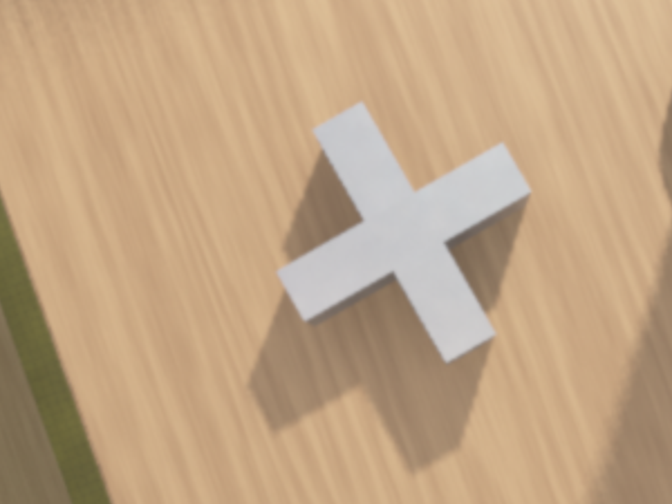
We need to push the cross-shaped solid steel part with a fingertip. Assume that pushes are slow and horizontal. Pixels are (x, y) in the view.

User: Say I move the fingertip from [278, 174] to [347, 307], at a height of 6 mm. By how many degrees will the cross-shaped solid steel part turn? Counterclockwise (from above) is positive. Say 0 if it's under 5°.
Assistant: 28
